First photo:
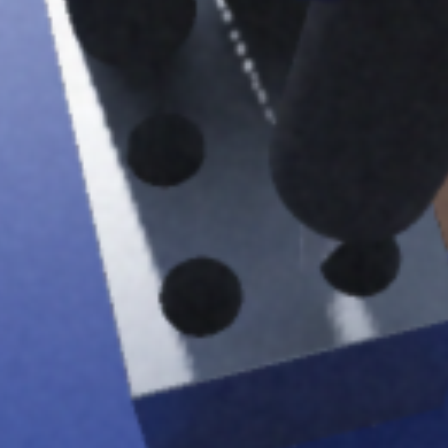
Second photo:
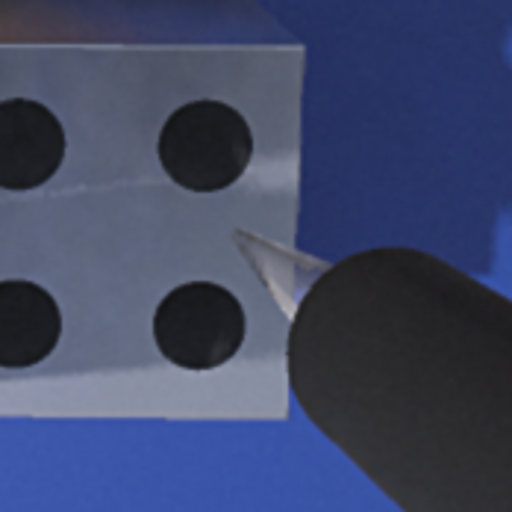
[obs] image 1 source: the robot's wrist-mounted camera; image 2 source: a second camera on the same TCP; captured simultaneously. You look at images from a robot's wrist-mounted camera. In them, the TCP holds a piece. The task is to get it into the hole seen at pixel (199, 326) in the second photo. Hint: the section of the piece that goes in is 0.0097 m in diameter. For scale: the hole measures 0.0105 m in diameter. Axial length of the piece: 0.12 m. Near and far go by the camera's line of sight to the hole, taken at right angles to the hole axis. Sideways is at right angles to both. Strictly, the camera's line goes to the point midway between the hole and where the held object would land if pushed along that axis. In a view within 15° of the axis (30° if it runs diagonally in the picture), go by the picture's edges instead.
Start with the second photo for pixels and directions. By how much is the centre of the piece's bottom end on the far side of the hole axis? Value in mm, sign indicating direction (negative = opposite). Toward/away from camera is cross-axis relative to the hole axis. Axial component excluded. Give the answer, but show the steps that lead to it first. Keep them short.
The second photo: tip at (238, 236), hole at (199, 326)
The first photo: tip at (306, 267), hole at (200, 296)
Let g be the gap along the axis, d the offset away from the second photo's camera, and s the offset to the right in the second photo
s ≈ 8.2 mm
In the second photo it looks -6.9 mm out along the axis: 0.36 g + 0.93 d - 0.05 s = -6.9
In the first photo it looks 1.5 mm out along the axis: 0.32 g - 0.5 d - 0.8 s = 1.5
Solving: g = 8.9 mm, d = -10.4 mm
=> -10.4
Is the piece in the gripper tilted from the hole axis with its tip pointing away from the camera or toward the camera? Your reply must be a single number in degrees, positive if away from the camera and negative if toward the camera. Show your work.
Tip at (238, 236)
50 mm back along its center line: (417, 372)
If it were straight, that would be at (345, 422)
The difference has a component of 12.6 px toward the camera
At about 12.0 px/mm, that's 12.6 / 12.0 = 1.0 mm
Its back end leans asin(1.0 / 50) = 1° that way, so its tip points away from the camera
=> 1
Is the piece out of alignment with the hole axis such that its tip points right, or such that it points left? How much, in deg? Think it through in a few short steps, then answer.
Tip at (238, 236)
50 mm back along its center line: (417, 372)
If it were straight, that would be at (345, 422)
The difference has a component of 86.9 px right
At about 12.75 px/mm, that's 86.9 / 12.75 = 6.8 mm
Its back end leans asin(6.8 / 50) = 8° that way, so its tip points left
=> Left, 8 deg
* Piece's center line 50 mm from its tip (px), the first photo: (364, 138)
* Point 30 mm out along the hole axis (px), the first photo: (187, 210)
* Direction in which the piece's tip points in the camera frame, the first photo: [-0.11, 0.37, 0.92]
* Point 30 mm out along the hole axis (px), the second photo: (245, 433)
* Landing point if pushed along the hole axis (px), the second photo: (225, 213)
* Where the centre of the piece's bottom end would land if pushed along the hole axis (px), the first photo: (306, 290)
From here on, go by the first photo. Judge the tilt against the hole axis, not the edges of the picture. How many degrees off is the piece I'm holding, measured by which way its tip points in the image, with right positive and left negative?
-6°
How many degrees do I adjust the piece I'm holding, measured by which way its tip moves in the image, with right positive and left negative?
6°
